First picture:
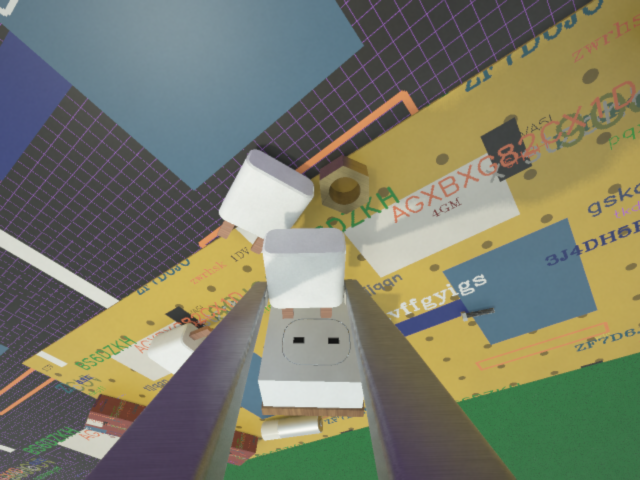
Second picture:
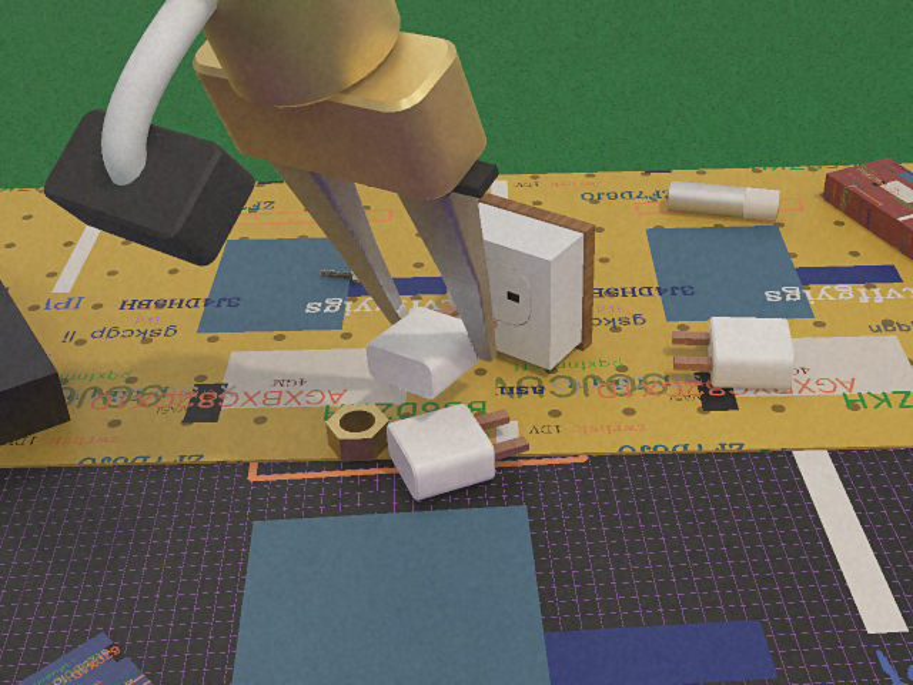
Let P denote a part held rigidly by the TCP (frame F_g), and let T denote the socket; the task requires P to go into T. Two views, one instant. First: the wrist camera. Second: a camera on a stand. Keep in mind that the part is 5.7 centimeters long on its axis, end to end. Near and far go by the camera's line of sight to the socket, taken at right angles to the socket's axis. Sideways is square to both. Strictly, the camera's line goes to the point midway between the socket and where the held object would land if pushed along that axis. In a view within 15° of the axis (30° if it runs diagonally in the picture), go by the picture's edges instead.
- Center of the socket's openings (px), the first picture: (316, 340)
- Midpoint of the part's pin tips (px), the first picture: (307, 316)
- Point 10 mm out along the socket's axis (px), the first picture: (315, 330)
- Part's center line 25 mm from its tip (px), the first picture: (306, 286)
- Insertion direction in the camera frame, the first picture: [0.01, 0.79, 0.61]
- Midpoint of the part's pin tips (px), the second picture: (473, 314)
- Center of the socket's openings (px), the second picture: (494, 290)
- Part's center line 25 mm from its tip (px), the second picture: (441, 338)
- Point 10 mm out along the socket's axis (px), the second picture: (483, 299)
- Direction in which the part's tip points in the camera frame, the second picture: [0.59, -0.46, 0.67]
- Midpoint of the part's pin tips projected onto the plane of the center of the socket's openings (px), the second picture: (502, 290)
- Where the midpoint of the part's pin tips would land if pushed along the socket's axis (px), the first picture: (308, 342)
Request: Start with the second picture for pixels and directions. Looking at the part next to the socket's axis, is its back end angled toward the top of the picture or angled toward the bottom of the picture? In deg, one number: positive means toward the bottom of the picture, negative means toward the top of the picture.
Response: -1
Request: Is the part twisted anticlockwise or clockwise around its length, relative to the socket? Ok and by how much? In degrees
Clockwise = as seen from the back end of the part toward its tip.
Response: 3° anticlockwise
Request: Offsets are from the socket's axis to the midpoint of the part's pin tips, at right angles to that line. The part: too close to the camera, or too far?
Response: Too close
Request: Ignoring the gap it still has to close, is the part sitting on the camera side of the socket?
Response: Yes
